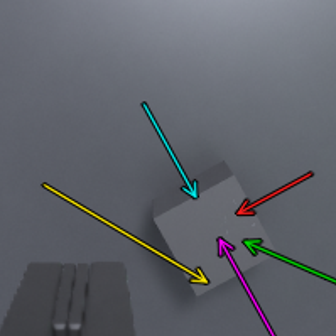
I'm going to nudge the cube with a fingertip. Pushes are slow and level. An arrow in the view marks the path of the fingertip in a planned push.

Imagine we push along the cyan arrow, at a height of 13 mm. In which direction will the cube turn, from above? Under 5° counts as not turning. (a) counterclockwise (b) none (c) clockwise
b
